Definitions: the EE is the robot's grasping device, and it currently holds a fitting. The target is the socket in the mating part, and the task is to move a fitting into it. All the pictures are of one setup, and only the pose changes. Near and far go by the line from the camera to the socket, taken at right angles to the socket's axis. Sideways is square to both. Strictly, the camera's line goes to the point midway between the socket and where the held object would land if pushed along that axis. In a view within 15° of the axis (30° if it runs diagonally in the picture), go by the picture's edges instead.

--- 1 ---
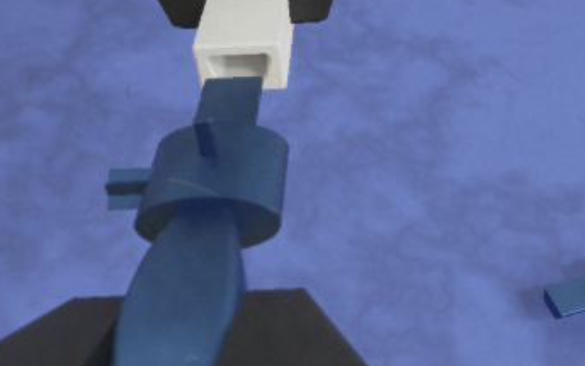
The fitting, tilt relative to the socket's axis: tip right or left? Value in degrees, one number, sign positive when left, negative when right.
0
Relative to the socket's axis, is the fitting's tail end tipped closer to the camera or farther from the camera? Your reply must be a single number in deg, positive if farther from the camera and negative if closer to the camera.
0
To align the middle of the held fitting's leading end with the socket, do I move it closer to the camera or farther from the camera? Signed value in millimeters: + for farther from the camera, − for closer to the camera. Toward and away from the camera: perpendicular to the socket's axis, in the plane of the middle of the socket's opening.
0.1
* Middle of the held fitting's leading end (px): (236, 87)
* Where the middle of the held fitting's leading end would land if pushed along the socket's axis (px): (239, 67)

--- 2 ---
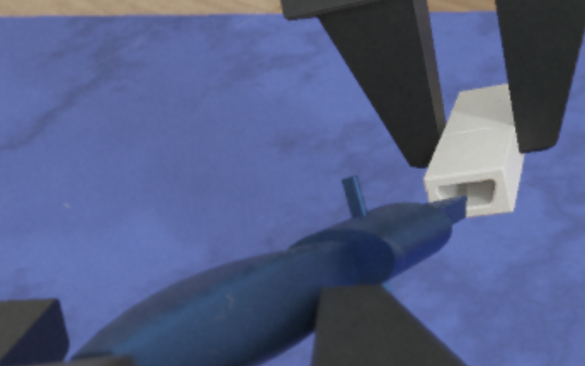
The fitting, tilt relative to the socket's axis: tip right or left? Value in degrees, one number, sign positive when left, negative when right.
-20
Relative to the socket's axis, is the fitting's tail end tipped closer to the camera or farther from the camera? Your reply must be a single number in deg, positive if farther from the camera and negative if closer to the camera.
-9
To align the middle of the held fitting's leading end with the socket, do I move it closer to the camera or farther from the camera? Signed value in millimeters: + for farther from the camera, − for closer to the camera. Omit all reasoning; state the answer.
0.0
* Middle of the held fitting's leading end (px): (445, 210)
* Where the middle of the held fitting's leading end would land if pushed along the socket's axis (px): (452, 191)

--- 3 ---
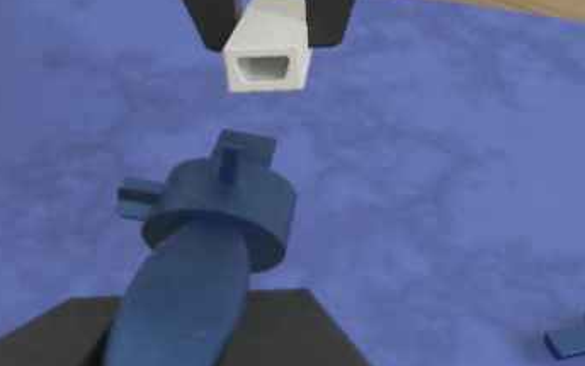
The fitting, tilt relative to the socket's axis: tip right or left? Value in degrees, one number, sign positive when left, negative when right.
0
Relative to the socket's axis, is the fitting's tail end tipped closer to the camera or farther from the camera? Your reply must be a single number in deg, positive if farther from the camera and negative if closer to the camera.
0
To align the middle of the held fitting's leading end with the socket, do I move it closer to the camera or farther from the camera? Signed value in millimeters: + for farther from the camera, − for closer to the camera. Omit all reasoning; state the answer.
-3.6
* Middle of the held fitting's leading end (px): (249, 143)
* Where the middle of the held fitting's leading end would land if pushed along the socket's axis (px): (266, 95)

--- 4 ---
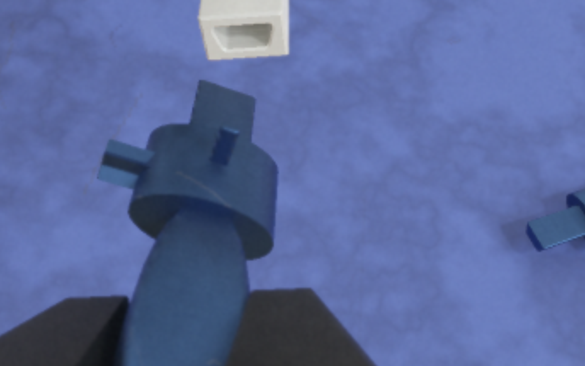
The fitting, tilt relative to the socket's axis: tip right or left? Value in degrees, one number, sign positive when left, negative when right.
-2
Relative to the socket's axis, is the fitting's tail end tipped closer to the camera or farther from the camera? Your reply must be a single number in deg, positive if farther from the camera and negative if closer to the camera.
-8
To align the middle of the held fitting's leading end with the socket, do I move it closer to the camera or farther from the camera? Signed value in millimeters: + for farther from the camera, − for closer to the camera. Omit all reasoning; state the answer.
-1.1
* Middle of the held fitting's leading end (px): (225, 97)
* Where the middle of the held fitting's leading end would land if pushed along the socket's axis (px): (229, 42)

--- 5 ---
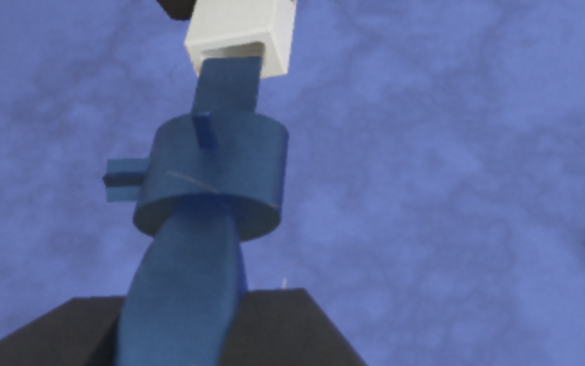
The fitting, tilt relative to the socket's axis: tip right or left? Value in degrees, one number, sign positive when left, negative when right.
1
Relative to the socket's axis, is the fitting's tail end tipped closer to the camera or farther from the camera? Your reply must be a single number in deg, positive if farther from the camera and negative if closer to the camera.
0
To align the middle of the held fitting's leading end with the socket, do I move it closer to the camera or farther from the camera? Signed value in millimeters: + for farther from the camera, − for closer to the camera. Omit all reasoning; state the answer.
-0.1
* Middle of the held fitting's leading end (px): (234, 67)
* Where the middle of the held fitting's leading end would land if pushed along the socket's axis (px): (235, 60)

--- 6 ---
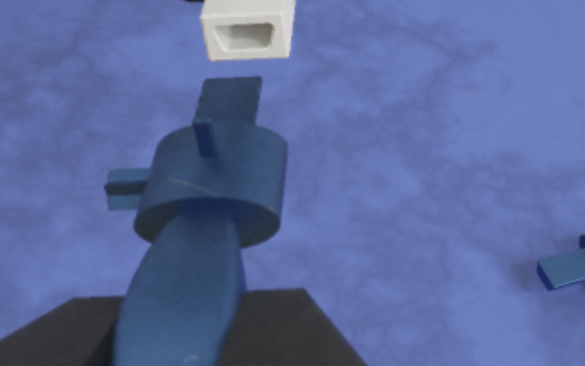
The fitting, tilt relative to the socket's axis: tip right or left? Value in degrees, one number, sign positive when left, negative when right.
0
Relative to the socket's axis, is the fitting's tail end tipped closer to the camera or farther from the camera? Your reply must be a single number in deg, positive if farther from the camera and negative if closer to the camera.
0
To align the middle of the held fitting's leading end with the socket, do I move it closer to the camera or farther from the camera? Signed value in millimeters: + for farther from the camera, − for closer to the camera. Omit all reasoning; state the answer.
0.0
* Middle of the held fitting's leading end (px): (235, 87)
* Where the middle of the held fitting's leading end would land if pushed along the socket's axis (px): (245, 38)

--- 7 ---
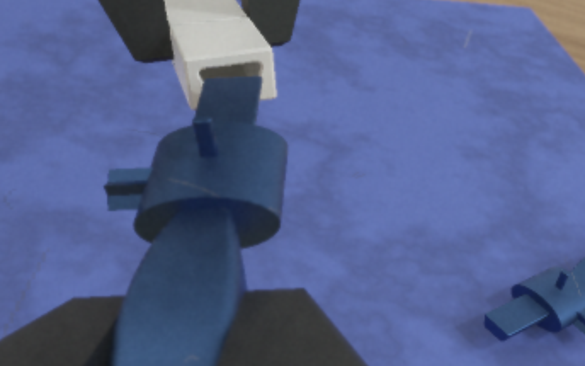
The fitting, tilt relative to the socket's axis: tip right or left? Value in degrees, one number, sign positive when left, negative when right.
-20
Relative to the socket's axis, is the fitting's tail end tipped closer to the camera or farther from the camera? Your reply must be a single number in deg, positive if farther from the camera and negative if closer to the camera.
3
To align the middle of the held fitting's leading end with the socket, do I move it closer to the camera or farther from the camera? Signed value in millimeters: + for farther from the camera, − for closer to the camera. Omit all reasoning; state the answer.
-0.1
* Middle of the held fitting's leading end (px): (235, 87)
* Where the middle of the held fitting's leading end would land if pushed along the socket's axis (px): (231, 80)

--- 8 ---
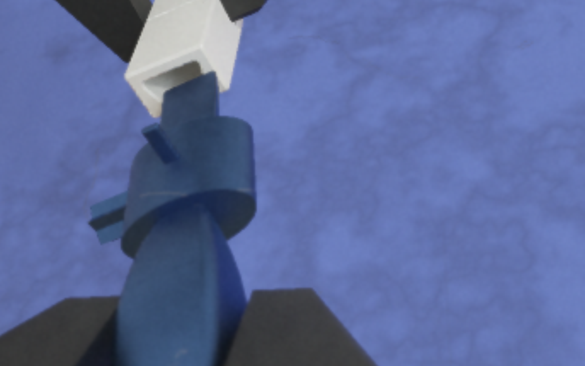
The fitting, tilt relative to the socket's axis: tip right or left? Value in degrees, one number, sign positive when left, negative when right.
6
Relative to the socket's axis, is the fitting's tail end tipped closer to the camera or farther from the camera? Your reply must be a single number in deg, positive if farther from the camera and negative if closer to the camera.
-3
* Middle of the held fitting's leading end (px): (194, 90)
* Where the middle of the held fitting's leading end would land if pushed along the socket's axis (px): (195, 87)
